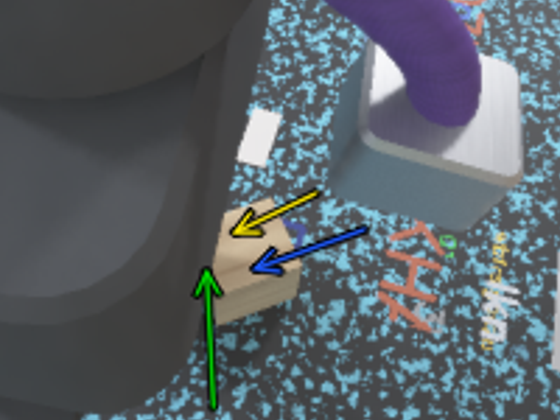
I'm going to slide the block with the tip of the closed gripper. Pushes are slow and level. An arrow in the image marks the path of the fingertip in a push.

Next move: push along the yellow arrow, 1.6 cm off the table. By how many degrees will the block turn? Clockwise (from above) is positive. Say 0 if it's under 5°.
-52

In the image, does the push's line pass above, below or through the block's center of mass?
Above it

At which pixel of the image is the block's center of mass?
(244, 262)

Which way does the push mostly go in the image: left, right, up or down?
left

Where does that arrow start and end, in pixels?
From (316, 193) to (235, 232)
